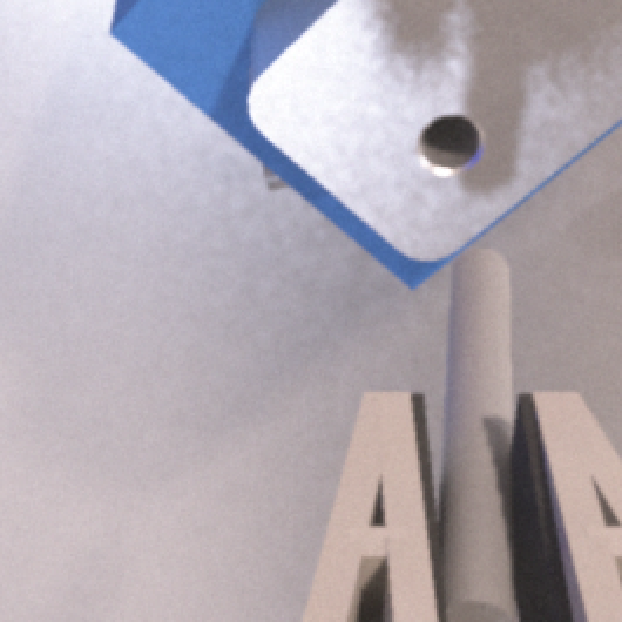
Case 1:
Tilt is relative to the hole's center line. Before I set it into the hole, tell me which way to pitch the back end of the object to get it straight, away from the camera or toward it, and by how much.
Away from the camera by 9°
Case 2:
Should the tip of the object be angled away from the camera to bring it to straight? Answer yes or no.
no
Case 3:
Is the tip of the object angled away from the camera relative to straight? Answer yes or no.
yes
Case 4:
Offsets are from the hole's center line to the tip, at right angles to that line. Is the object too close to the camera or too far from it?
Too far
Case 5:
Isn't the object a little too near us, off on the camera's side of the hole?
No
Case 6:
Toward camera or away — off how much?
7.8 mm away from the camera.
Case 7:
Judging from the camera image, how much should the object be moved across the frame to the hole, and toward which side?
1.0 mm toward the left
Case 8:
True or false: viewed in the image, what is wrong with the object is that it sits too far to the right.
True
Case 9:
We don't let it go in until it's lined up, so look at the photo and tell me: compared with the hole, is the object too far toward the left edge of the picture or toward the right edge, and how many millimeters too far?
Toward the right edge, 1.0 mm
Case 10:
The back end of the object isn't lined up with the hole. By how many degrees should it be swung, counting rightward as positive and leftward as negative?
+5°
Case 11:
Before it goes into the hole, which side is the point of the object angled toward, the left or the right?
It's angled toward the right.
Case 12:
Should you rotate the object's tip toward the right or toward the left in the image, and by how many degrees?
Toward the left, 5°
